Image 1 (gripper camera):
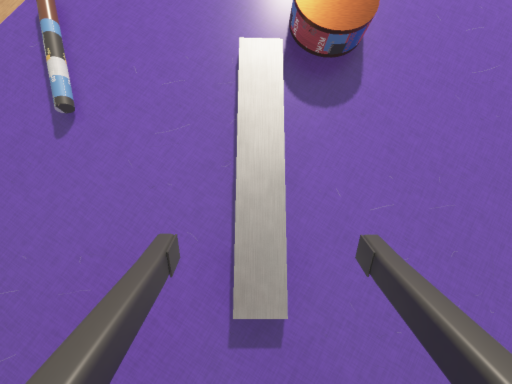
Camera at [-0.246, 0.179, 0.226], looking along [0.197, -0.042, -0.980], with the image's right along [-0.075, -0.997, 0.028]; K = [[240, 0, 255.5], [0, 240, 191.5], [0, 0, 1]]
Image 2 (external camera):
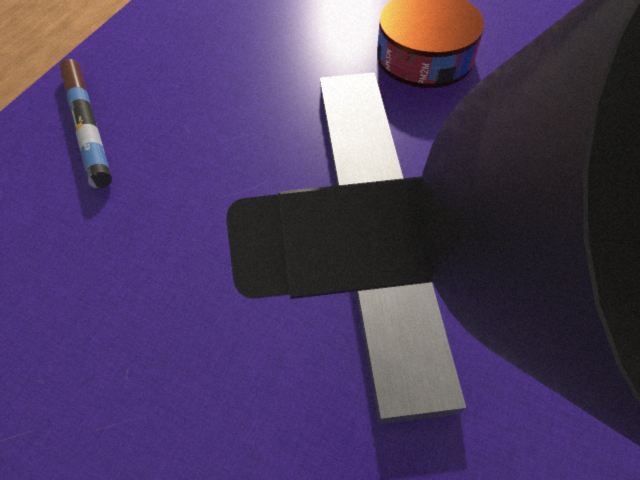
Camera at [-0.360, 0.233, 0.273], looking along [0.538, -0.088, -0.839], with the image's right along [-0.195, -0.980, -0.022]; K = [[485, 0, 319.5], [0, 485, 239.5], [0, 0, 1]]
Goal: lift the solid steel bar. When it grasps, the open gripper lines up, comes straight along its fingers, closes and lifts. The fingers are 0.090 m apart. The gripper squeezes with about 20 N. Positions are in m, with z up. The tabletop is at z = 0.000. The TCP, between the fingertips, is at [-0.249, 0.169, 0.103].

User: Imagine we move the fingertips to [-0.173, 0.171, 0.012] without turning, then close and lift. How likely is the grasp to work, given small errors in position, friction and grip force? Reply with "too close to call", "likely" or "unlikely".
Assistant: likely
